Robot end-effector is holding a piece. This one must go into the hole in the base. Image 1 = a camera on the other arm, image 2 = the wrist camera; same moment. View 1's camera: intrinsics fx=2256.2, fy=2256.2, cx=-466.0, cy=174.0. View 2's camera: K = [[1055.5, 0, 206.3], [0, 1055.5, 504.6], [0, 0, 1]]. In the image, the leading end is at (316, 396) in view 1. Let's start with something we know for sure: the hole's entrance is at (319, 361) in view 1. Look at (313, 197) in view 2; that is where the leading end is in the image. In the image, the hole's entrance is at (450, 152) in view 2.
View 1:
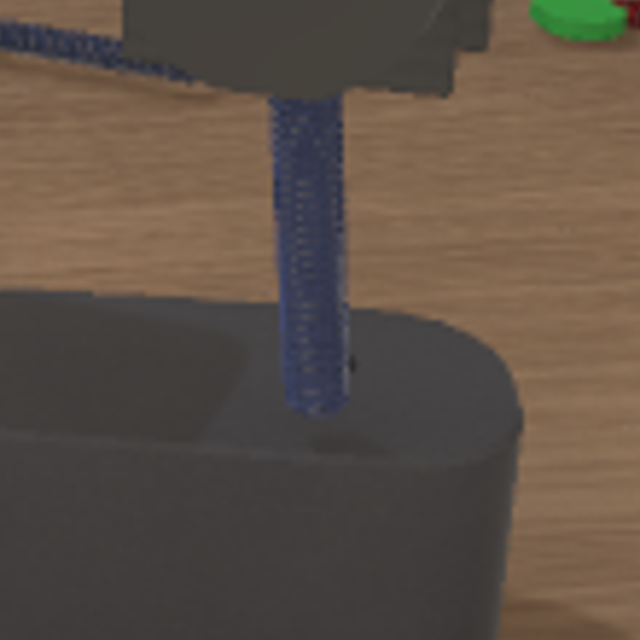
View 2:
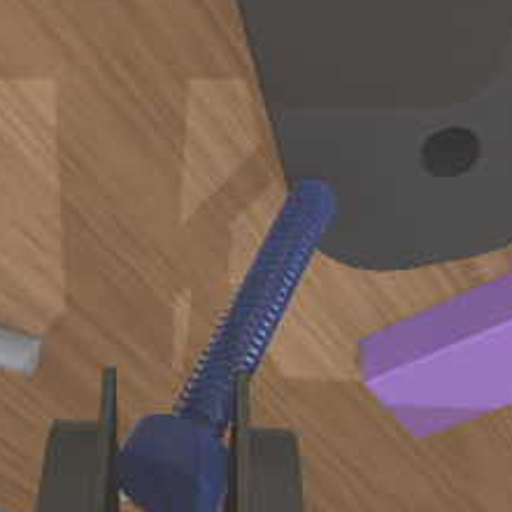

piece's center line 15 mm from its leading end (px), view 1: (311, 258)
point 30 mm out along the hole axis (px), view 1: (345, 23)
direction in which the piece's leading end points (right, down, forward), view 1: [0.24, 0.75, 0.62]
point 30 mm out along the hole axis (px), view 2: (491, 382)
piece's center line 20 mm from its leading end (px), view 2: (243, 334)
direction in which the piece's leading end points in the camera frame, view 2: [0.37, -0.77, 0.52]
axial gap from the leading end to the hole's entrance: 4 mm
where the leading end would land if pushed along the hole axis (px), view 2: (312, 173)
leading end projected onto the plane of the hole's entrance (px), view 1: (313, 438)

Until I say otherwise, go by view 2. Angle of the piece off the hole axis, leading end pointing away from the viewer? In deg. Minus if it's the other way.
5

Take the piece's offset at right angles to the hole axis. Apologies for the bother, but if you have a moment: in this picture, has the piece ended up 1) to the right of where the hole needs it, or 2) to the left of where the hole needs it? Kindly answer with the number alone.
2

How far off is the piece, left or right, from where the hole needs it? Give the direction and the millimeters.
14 mm left

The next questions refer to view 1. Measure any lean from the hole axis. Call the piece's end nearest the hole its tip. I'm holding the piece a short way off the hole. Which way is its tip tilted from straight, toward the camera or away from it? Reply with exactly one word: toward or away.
away

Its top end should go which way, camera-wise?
Away from the camera.
